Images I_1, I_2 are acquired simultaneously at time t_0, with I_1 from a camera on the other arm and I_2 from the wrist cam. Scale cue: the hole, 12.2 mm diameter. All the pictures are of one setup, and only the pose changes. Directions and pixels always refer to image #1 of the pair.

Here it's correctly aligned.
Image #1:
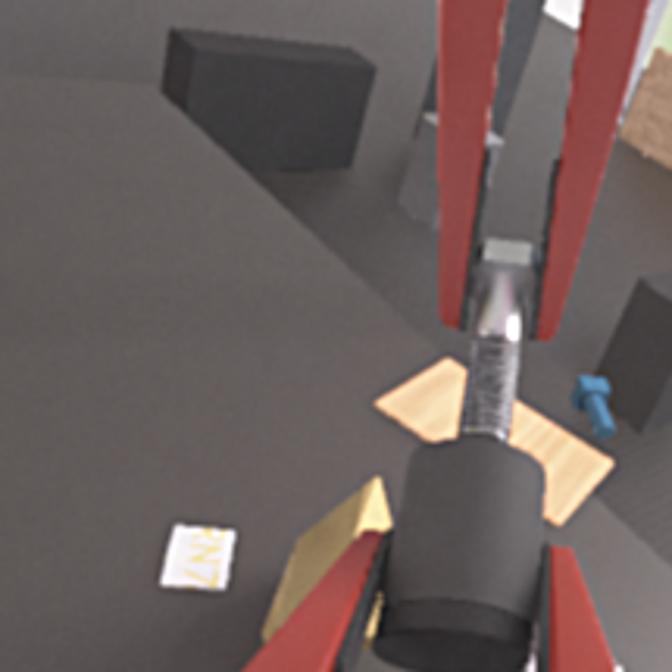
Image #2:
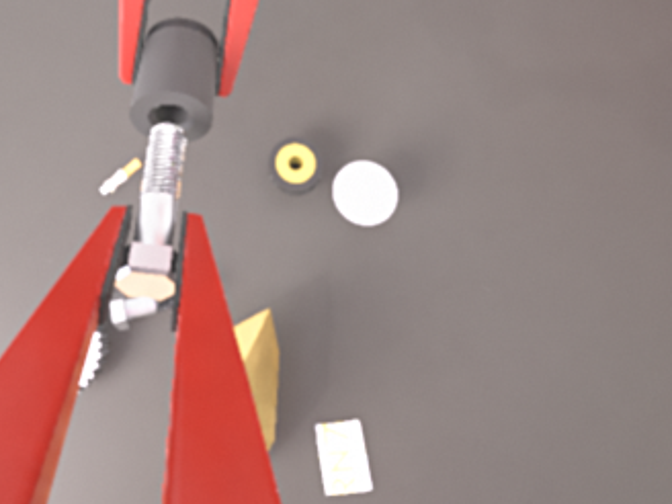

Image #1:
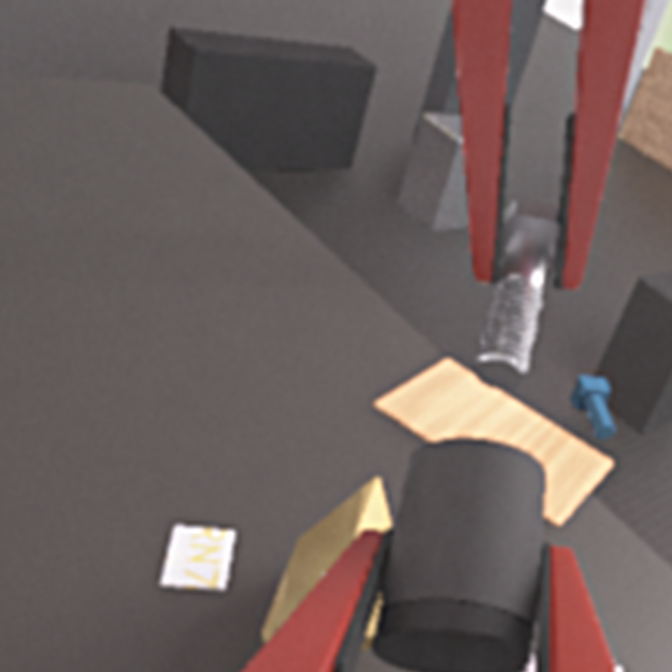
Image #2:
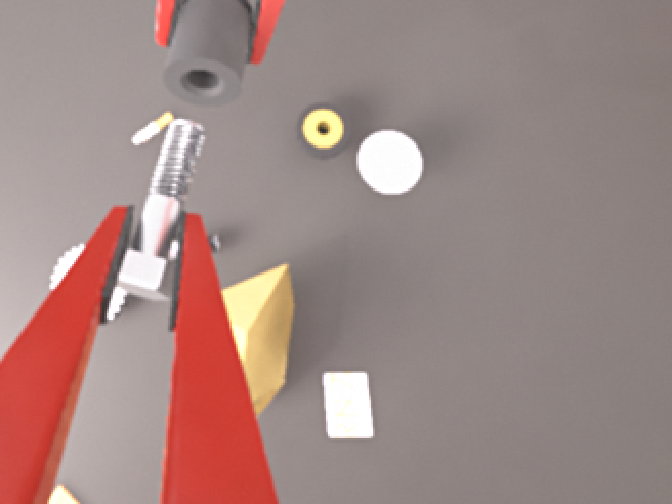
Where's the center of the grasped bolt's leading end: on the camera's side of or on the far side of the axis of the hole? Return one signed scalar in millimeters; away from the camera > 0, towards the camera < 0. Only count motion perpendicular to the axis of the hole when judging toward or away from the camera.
-4.0
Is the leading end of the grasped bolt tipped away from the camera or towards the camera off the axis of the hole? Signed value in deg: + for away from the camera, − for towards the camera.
-6.0
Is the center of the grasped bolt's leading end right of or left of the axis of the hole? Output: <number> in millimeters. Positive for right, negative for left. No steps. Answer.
1.5
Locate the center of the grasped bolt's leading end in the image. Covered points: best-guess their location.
[498, 374]
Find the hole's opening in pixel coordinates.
[477, 472]
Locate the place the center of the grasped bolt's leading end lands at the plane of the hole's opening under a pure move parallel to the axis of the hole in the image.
[486, 464]
